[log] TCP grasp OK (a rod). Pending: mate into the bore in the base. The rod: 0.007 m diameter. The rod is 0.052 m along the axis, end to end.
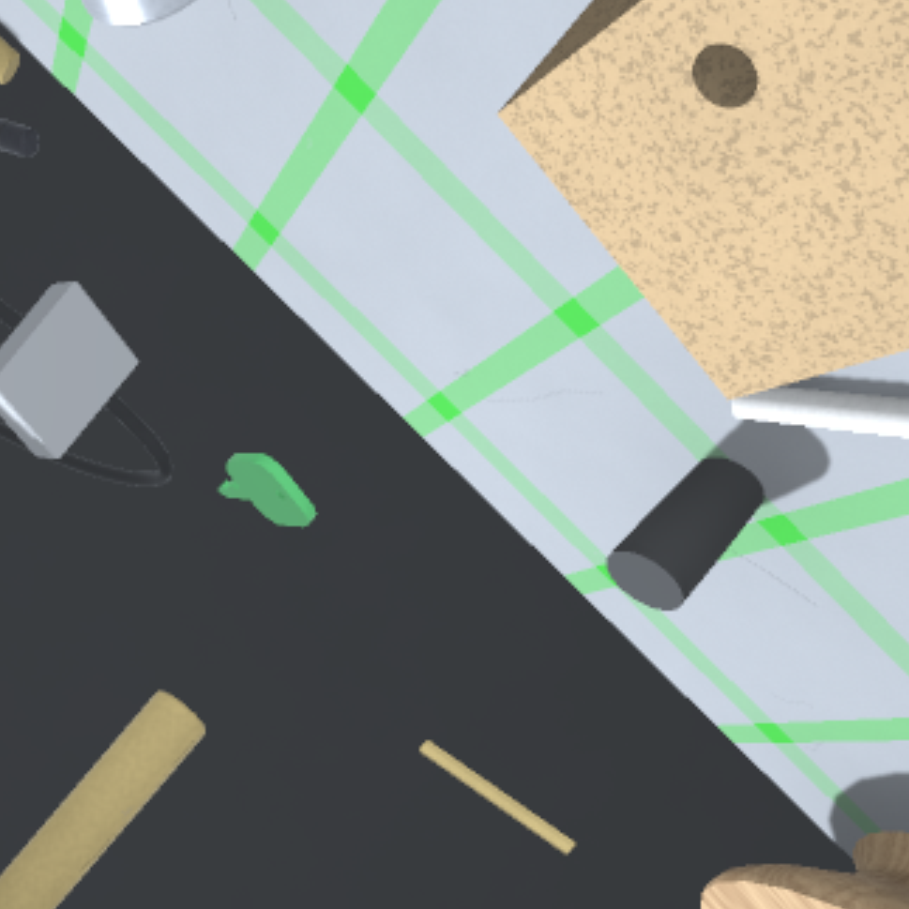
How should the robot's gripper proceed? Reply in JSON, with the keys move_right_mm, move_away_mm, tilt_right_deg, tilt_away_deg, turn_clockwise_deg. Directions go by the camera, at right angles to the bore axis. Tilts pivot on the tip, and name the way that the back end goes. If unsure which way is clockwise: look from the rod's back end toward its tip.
{"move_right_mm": 0.0, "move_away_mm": -0.1, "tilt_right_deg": 0, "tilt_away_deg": 0, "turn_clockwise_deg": 0}
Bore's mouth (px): (724, 76)
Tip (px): (183, 710)
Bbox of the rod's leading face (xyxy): [158, 688, 207, 731]
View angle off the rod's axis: 80 deg
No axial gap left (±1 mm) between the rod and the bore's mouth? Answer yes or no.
No
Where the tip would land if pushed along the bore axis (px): (724, 76)
